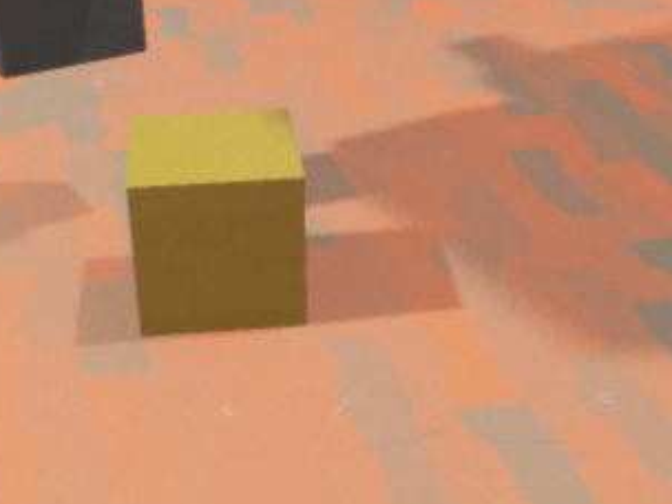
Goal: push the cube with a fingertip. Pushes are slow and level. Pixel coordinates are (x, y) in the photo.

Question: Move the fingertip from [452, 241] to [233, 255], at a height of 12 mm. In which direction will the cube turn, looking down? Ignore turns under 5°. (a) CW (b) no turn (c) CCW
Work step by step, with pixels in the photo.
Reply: In the photo, it goes mostly left.
The center of mass is at [217, 219]. Projected to the push's height, it's at [217, 229].
The push's line passes below the center of mass.
Pushing left, below the center of mass, turns it clockwise.
Answer: a
